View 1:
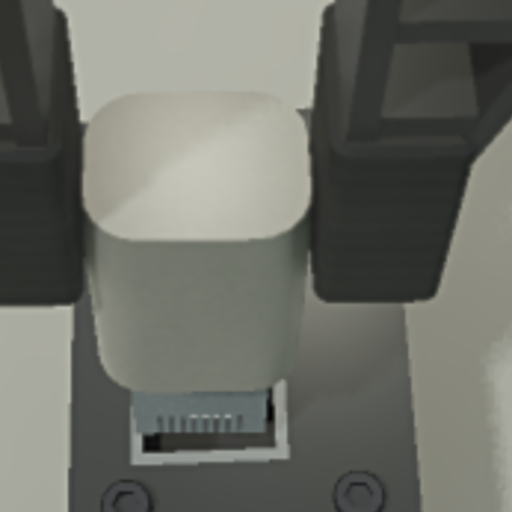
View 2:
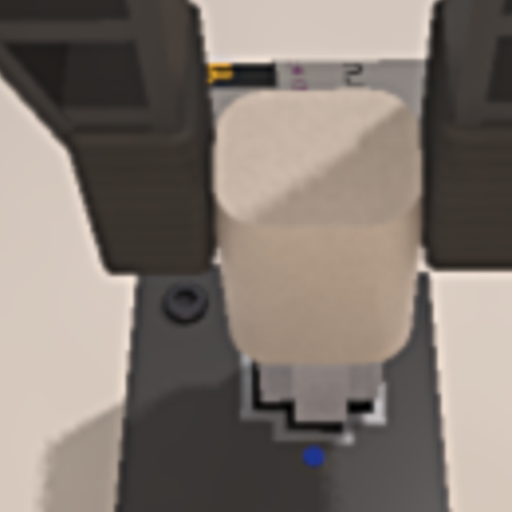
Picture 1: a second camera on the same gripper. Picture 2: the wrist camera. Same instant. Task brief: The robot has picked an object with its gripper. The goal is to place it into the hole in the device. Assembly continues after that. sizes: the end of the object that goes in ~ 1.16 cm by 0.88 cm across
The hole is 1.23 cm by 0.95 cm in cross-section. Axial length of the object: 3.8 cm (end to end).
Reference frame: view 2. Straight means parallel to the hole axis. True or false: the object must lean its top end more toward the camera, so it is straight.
False

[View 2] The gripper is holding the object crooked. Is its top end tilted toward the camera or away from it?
toward

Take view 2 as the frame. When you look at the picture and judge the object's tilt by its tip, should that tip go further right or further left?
The tip should go further left.

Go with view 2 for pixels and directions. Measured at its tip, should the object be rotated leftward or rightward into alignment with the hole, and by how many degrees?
Leftward, 4°

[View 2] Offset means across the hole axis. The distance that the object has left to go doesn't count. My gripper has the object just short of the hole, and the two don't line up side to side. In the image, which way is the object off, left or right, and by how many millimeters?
Right, 0.6 mm

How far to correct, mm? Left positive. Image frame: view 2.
0.6 mm
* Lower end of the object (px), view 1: [199, 400]
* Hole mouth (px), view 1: [208, 413]
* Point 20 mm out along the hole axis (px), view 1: [186, 336]
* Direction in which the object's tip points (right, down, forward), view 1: [0.02, 0.54, 0.84]
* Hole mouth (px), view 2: [312, 380]
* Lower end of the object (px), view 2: [320, 370]
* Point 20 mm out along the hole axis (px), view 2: [330, 266]
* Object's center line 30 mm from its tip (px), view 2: [318, 214]
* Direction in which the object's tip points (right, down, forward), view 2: [0.02, 0.54, 0.84]
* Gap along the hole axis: 2.7 mm
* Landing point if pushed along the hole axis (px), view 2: [318, 384]
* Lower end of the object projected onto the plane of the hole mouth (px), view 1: [202, 409]

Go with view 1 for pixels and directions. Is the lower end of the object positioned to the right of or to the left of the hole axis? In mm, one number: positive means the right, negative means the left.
-0.5
